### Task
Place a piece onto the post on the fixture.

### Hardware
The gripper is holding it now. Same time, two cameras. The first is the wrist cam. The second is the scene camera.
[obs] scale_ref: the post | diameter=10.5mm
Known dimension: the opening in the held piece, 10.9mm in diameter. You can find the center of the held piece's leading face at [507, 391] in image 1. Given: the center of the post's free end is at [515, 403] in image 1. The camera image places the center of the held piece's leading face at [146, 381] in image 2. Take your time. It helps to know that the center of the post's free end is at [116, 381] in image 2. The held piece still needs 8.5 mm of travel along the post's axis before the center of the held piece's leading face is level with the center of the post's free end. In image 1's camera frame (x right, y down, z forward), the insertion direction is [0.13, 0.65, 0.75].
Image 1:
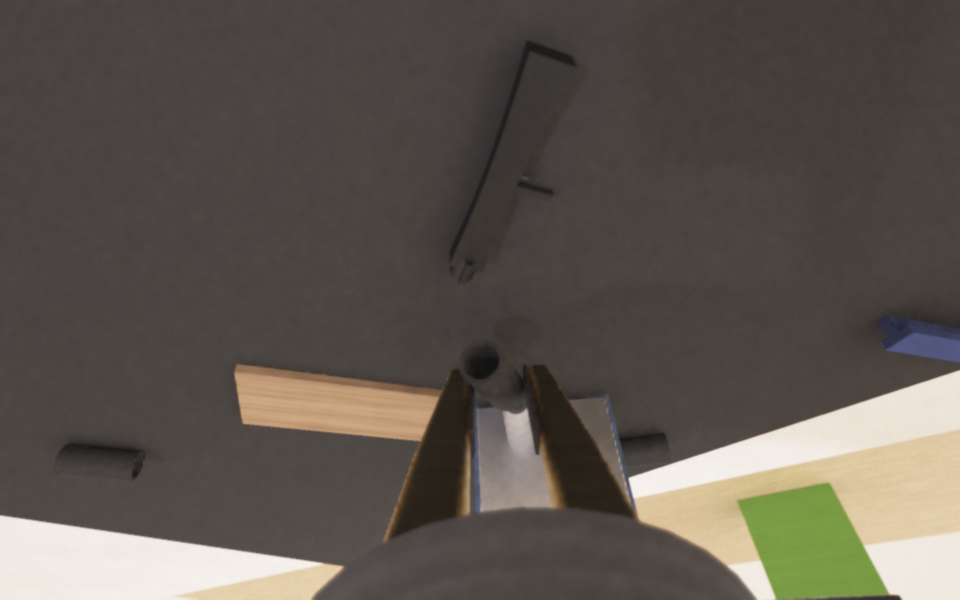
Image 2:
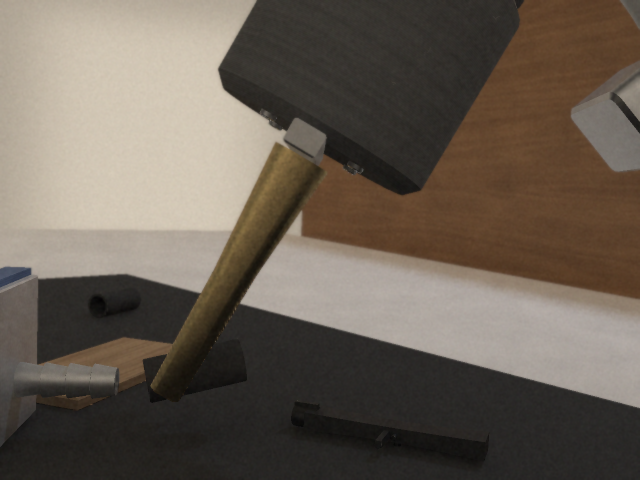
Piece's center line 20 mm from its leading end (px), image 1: [491, 372]
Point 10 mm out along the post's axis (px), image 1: [513, 389]
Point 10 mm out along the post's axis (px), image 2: [150, 382]
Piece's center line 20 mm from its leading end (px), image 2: [210, 366]
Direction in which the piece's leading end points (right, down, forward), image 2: [-0.95, 0.18, -0.26]
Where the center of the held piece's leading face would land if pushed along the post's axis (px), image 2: [118, 380]
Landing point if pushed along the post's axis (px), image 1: [509, 403]

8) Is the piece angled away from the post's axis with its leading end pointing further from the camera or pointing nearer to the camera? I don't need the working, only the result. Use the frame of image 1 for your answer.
Further

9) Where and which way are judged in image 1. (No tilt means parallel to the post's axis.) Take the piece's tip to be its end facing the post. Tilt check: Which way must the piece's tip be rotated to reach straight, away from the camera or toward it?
The tip must be rotated 11° toward the camera.

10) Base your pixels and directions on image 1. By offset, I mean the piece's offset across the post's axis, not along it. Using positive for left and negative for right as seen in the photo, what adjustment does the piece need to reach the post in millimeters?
-2.3 mm

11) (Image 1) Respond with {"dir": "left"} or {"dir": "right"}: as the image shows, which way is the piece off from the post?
{"dir": "left"}

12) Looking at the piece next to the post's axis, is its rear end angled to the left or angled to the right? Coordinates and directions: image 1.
Left

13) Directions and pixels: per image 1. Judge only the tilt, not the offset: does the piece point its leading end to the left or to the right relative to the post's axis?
Right
